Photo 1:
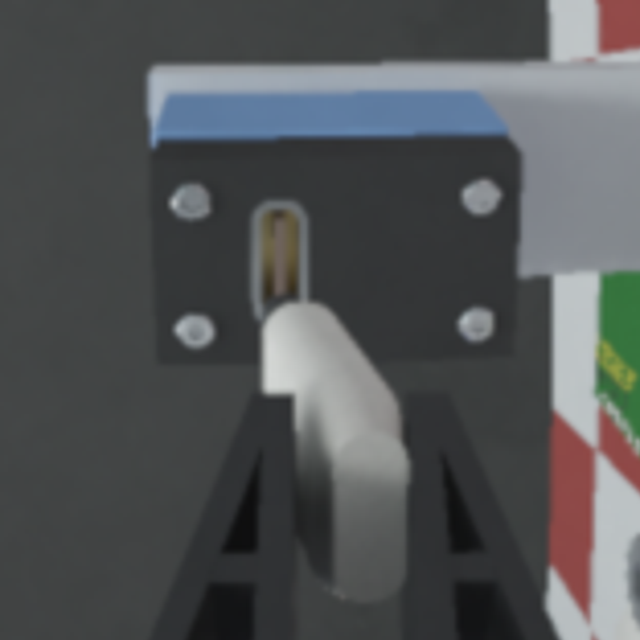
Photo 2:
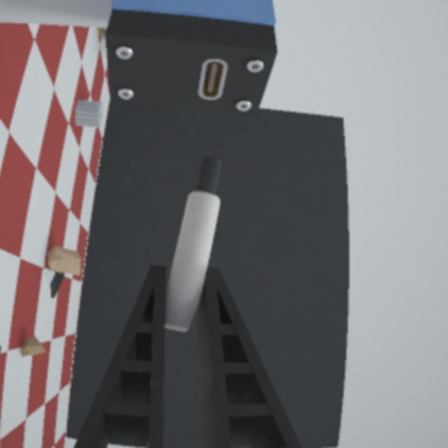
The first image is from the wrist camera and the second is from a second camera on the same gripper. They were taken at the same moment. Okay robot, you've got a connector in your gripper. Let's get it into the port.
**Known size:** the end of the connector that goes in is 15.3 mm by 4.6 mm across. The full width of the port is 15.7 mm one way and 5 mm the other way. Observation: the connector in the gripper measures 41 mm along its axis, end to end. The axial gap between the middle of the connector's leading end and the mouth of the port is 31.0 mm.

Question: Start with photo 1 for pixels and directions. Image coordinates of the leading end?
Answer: (285, 361)

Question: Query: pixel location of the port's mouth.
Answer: (280, 265)

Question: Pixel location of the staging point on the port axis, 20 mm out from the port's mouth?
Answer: (283, 324)

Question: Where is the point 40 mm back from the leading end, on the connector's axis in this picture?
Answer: (368, 516)

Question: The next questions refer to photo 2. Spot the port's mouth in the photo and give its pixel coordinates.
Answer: (212, 80)

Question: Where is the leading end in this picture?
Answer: (209, 169)

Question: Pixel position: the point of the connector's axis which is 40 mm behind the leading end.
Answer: (175, 324)

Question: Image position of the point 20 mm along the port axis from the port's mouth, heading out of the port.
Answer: (210, 134)

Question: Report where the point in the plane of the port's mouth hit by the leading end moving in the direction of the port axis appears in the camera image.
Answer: (212, 80)

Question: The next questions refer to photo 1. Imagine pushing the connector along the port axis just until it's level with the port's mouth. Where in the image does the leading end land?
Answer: (280, 263)

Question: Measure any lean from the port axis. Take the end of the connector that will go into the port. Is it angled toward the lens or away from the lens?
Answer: Away from the lens

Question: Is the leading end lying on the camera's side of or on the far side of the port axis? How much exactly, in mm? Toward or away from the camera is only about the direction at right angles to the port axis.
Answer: 0 mm

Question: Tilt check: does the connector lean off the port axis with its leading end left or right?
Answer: Left

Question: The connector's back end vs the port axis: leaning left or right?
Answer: Right

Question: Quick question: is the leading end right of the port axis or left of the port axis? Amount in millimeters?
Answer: 0 mm

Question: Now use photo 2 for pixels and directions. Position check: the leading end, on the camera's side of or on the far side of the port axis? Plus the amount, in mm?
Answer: 0 mm

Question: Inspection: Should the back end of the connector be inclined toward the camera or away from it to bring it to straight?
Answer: The back end should be inclined 6° toward the camera.

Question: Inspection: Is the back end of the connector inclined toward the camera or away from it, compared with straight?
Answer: The back end is inclined 6° away from the camera.
